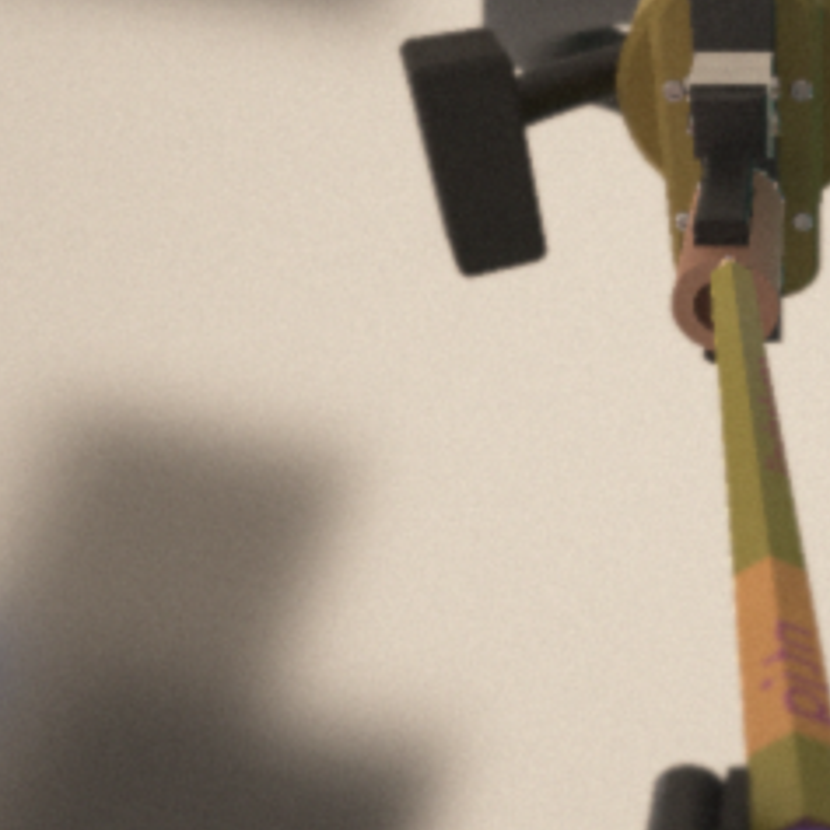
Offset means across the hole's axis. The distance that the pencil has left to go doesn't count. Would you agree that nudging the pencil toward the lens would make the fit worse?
Yes
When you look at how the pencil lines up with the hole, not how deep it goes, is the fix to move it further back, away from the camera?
Yes
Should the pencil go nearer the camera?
No
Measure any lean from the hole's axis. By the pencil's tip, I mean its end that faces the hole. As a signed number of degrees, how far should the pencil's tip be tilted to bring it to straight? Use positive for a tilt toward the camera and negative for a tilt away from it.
+11°
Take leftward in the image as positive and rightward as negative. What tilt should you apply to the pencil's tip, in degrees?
-5°
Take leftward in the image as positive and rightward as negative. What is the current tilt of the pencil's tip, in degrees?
5°
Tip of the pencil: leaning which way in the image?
Left
